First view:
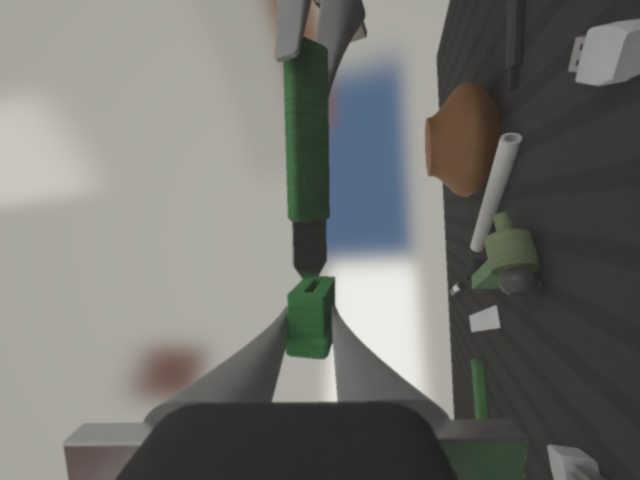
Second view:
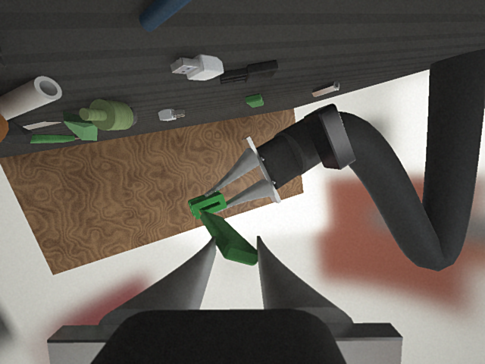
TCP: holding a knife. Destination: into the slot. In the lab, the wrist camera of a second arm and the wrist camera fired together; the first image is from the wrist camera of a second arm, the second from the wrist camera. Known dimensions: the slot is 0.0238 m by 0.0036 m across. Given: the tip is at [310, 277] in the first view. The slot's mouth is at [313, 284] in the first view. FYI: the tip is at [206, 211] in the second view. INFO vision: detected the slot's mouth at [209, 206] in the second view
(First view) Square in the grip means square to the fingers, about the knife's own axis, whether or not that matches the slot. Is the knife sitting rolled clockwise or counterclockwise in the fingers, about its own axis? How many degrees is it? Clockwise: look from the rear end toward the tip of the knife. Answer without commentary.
clockwise, 25 degrees
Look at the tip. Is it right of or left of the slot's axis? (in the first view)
left
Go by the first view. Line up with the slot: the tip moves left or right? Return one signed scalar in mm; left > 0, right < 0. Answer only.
-1.7
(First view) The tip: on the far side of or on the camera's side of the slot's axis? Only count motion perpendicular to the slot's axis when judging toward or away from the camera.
far side
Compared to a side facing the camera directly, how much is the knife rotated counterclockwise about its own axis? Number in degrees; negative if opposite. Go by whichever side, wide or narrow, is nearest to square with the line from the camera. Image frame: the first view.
+35
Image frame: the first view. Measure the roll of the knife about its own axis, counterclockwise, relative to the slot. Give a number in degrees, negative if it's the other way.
-41
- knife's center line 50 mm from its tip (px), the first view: [308, 183]
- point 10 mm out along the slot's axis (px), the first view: [313, 265]
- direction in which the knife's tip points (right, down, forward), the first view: [0.02, 0.99, 0.11]
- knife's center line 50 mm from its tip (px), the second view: [216, 223]
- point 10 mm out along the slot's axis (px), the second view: [211, 208]
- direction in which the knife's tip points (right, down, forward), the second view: [-0.35, -0.09, 0.93]
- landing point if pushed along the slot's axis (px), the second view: [205, 211]
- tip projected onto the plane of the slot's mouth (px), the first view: [310, 281]
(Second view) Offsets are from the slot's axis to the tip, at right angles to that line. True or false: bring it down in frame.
False
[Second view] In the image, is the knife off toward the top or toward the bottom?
Bottom
